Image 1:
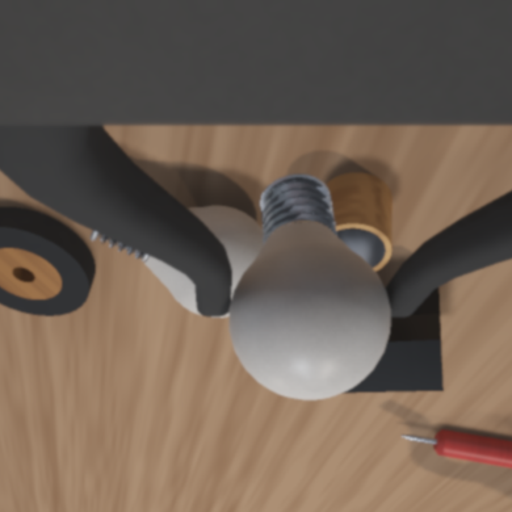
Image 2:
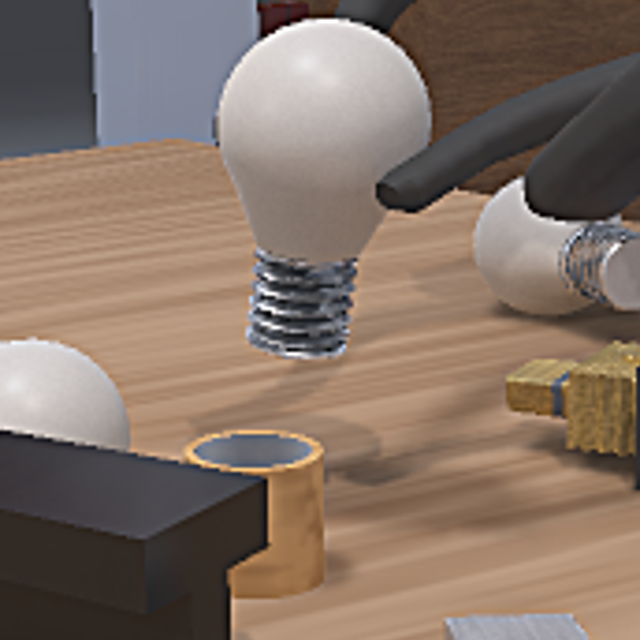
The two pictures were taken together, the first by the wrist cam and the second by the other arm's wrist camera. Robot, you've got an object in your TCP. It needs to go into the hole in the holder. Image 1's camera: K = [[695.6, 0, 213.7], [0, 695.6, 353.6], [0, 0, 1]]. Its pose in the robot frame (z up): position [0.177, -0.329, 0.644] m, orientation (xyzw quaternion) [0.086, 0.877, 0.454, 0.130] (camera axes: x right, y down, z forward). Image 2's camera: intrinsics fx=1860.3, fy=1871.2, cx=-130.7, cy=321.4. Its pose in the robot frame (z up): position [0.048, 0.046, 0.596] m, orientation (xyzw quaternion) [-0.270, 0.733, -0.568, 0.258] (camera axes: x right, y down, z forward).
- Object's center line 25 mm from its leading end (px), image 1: (303, 276)
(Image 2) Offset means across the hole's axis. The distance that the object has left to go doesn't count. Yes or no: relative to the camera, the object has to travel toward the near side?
Yes
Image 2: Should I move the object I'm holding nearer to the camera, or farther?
I should move it nearer.
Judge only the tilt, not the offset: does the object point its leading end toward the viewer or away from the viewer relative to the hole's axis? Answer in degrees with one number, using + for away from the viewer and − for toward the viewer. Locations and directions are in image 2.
5.1
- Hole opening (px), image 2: (252, 450)
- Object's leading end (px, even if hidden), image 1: (295, 199)
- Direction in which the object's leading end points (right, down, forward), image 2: [-0.04, 0.94, 0.33]
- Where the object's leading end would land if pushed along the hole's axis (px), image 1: (298, 173)
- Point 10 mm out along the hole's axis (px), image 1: (350, 278)
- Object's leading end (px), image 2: (295, 344)
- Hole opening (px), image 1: (352, 251)
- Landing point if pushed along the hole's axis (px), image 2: (296, 397)
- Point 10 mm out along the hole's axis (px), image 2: (251, 386)
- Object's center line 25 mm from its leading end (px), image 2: (313, 198)
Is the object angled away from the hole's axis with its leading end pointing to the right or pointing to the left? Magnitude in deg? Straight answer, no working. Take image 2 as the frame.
Left, 7.6 degrees
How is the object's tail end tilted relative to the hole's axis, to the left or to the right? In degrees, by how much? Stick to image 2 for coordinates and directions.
Right, 7.6 degrees
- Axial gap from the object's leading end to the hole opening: 9.0 mm
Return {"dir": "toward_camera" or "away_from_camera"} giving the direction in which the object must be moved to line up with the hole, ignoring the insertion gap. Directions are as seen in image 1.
{"dir": "away_from_camera"}
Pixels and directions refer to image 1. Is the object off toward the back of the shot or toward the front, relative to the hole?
Toward the front
